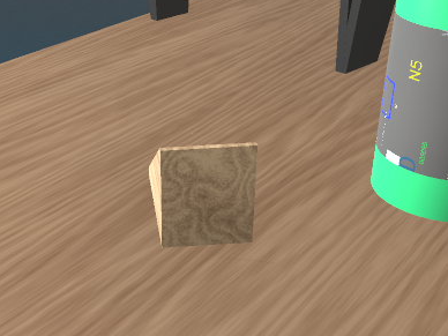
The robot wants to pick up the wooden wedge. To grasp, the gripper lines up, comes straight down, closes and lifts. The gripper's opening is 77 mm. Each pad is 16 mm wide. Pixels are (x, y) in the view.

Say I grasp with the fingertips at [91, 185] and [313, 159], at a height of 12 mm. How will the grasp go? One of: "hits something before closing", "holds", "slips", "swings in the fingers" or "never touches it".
holds
